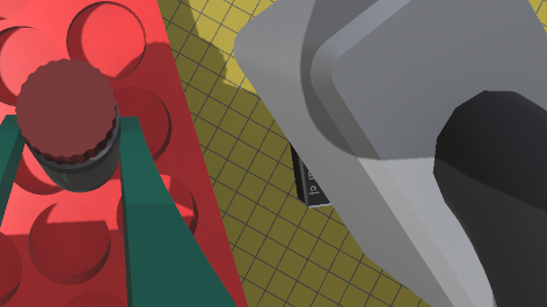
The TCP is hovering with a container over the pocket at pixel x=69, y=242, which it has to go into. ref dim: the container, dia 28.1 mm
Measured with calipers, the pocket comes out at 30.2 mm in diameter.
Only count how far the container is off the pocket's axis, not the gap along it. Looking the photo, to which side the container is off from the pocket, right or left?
Right
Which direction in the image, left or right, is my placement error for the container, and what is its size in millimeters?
Right, 4.2 mm
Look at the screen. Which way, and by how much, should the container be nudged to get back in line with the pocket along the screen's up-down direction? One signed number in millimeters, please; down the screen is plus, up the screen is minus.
+32.8 mm
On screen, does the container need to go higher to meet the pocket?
No
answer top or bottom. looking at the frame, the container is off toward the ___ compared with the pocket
top
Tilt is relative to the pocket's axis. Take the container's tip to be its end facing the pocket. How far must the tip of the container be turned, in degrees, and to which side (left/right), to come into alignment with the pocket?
1.8 degrees, left
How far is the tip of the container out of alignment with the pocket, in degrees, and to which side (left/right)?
1.8 degrees, right
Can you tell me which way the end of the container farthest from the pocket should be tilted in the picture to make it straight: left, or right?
Right
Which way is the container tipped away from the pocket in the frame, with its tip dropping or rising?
dropping
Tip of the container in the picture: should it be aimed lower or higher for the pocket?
higher
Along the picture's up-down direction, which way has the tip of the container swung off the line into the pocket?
Downward
